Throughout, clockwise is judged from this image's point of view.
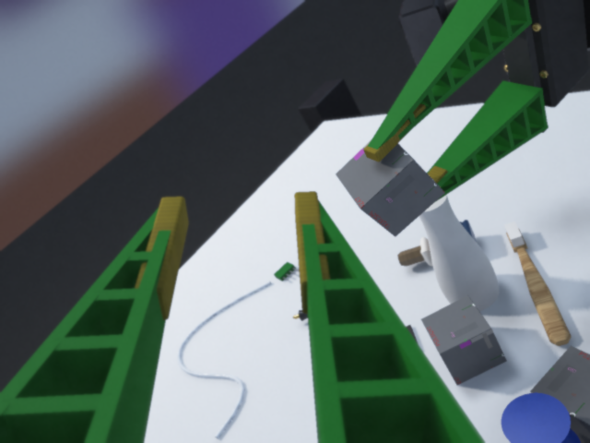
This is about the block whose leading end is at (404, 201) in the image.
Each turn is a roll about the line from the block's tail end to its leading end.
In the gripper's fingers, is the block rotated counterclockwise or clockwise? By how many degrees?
Counterclockwise, 16.7°
